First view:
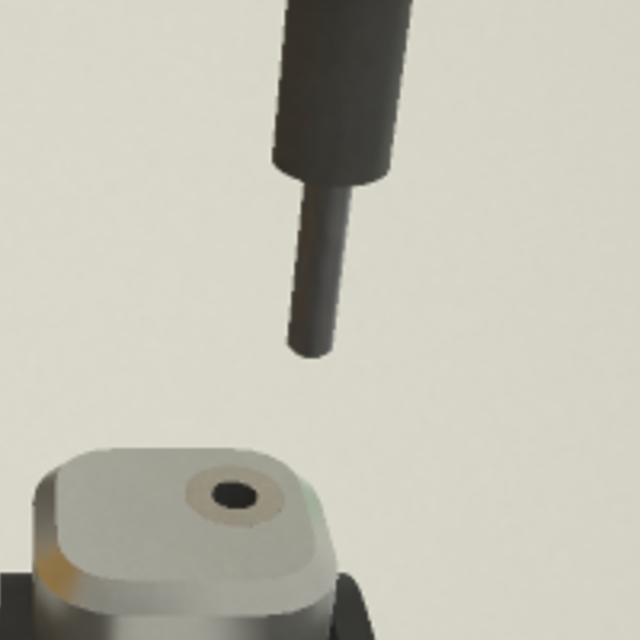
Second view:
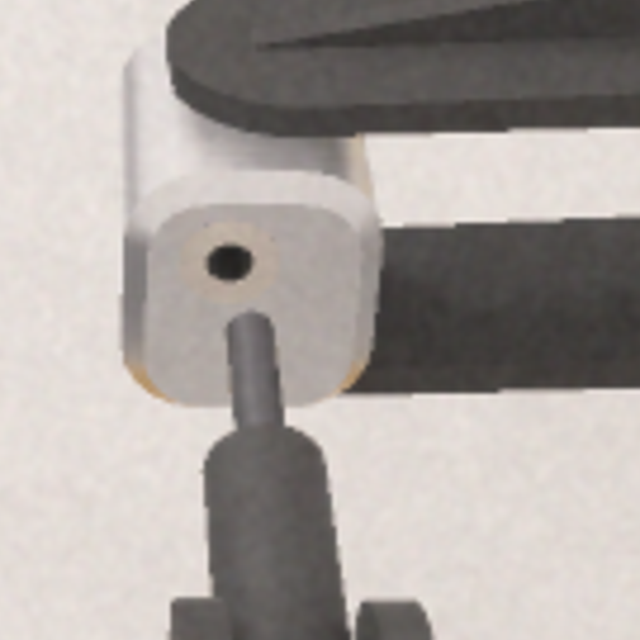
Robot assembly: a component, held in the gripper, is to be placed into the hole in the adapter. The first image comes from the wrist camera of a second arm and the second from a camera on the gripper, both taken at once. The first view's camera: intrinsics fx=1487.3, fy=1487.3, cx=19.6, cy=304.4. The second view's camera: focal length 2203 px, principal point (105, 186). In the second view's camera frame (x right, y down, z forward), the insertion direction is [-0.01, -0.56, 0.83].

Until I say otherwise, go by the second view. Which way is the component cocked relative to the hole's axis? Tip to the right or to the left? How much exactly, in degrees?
0°

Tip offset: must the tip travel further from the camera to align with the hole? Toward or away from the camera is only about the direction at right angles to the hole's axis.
Yes

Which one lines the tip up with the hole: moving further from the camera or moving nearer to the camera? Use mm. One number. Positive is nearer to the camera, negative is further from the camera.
-5.2
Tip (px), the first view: (309, 350)
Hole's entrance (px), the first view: (234, 495)
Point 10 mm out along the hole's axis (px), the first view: (242, 406)
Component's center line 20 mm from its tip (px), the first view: (333, 139)
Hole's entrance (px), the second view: (229, 263)
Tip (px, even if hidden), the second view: (249, 326)
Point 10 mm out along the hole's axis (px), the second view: (236, 330)
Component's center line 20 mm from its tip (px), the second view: (266, 488)
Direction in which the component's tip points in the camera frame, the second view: [-0.01, -0.56, 0.83]
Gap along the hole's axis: 16.2 mm
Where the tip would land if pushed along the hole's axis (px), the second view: (237, 215)
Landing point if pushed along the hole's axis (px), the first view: (292, 498)
